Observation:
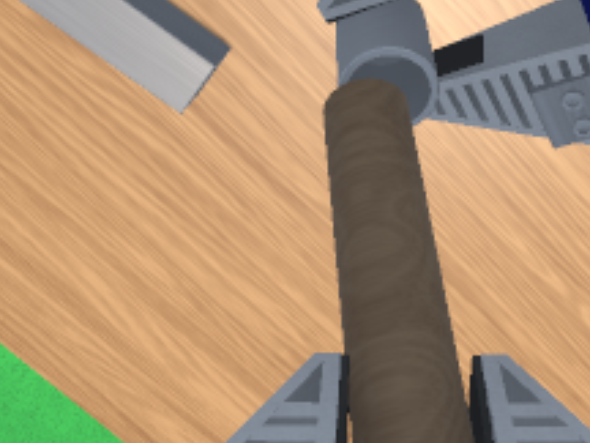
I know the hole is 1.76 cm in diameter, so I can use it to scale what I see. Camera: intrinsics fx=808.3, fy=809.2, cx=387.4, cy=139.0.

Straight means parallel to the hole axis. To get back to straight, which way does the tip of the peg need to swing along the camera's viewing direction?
Away from the camera

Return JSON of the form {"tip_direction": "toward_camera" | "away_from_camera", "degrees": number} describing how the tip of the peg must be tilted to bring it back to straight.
{"tip_direction": "away_from_camera", "degrees": 10}

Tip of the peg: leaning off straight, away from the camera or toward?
Toward

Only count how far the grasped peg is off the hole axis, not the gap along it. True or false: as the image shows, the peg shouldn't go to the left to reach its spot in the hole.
True

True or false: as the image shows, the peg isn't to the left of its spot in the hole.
False

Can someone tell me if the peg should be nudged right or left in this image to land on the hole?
It should be nudged right.

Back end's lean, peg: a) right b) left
a

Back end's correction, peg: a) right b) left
b
